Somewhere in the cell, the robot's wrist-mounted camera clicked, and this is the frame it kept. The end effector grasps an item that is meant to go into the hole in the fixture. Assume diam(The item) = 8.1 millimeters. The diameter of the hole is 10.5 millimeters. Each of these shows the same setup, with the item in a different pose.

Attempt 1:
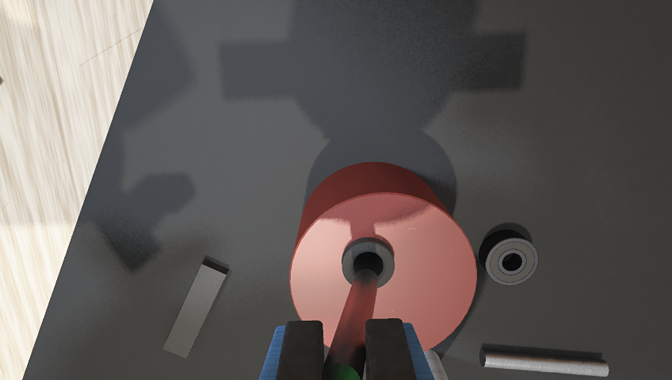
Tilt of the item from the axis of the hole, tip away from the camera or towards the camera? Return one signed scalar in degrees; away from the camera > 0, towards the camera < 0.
11

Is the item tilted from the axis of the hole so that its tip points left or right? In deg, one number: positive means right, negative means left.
7
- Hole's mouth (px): x=368, y=266
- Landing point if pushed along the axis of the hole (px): x=365, y=275

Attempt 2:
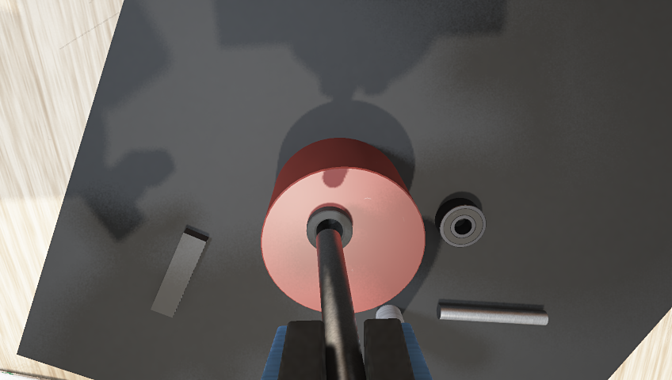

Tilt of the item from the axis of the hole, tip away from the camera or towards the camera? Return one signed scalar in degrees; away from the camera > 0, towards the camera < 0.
-4

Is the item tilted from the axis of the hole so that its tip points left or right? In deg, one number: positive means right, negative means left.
-3
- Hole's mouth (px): x=329, y=232
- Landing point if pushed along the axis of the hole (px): x=327, y=209

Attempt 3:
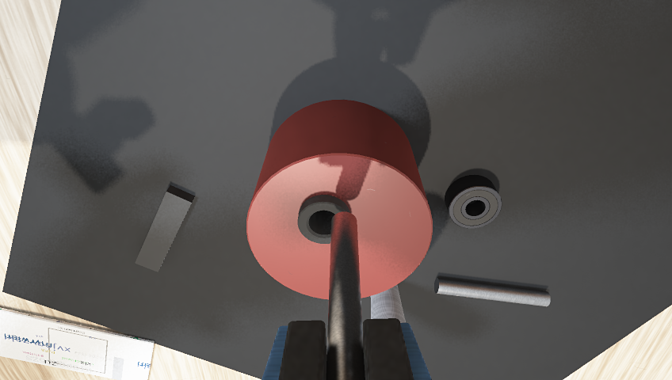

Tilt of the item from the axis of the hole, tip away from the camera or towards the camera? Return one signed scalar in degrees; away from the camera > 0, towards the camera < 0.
0

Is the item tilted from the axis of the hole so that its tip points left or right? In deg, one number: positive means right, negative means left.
0
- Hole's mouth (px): x=324, y=224
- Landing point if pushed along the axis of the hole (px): x=344, y=209

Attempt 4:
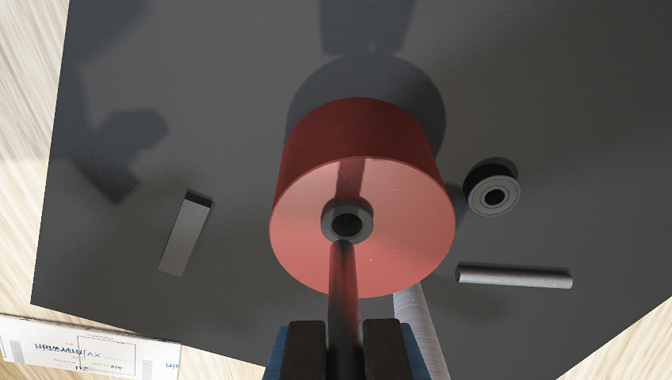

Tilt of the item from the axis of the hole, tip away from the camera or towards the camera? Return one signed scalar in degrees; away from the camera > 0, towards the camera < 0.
15

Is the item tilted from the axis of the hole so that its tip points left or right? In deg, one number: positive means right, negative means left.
0
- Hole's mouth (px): x=347, y=226
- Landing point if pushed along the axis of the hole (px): x=341, y=234
